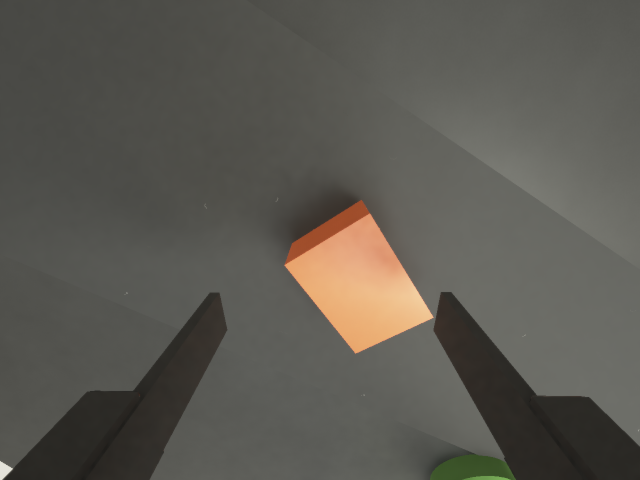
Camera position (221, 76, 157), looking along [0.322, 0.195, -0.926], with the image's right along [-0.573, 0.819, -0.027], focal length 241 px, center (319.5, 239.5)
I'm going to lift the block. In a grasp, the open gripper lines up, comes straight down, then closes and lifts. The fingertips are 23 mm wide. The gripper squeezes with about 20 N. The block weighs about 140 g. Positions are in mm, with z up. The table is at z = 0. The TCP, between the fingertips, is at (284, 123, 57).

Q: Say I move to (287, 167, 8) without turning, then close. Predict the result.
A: It's held firmly, and lifts cleanly.

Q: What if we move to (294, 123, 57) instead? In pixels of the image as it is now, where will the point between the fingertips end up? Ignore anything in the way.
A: (317, 322)

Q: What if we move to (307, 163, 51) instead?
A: (361, 361)

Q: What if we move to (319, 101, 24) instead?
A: (271, 296)

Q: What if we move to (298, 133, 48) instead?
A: (329, 324)

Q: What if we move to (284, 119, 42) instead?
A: (323, 289)

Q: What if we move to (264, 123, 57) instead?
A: (353, 281)

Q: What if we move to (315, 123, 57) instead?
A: (296, 347)

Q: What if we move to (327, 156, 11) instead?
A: (331, 328)
